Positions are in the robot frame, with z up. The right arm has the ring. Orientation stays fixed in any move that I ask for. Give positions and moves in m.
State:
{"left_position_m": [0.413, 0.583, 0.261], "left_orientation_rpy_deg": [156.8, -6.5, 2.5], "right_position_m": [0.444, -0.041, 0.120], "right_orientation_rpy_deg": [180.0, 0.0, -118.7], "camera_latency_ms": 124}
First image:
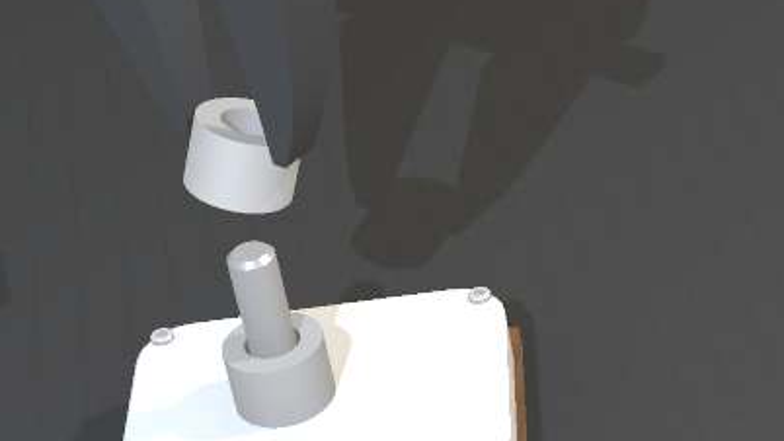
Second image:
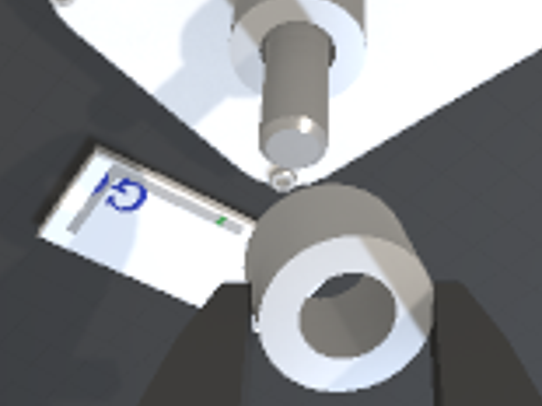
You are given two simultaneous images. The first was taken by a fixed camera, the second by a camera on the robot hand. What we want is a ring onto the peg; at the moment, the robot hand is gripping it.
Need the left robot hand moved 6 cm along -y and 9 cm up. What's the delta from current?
[0.000, -0.060, 0.090]
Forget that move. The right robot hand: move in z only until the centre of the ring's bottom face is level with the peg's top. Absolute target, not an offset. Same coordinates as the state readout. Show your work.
Now at [0.444, -0.041, 0.120]
Move by [0.000, 0.000, -0.019]
x: 0.444 + 0.000 = 0.444
y: -0.041 + 0.000 = -0.041
z: 0.120 - 0.019 = 0.101
Answer: [0.444, -0.041, 0.101]
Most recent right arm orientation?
[180.0, 0.0, -118.7]
